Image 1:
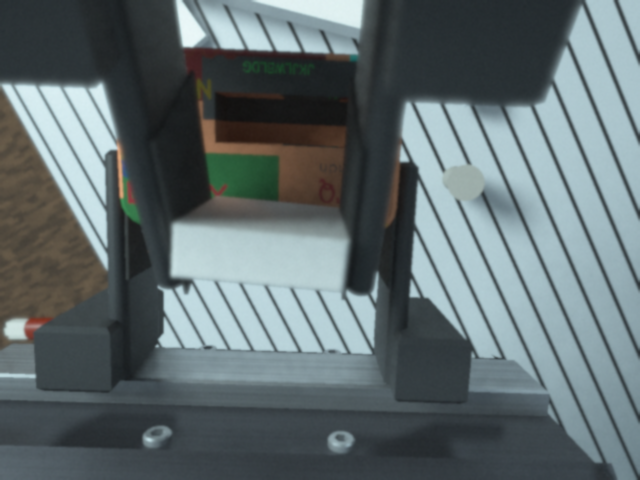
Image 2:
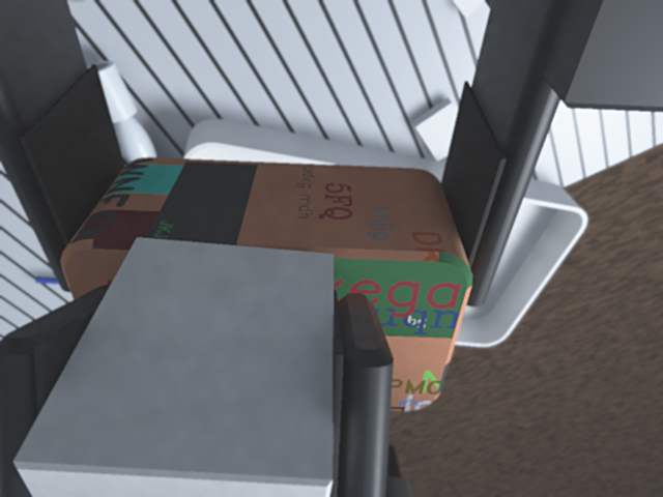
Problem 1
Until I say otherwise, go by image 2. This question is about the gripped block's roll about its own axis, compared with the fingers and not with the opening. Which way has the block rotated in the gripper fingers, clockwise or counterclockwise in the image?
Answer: Clockwise
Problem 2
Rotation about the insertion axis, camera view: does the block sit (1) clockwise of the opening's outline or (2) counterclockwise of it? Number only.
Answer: 1
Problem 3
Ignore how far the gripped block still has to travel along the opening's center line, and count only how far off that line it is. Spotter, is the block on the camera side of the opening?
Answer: Yes
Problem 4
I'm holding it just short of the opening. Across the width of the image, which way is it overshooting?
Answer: To the left.
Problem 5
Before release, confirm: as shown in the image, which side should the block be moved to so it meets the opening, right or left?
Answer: Right
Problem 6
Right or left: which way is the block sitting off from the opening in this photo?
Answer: left
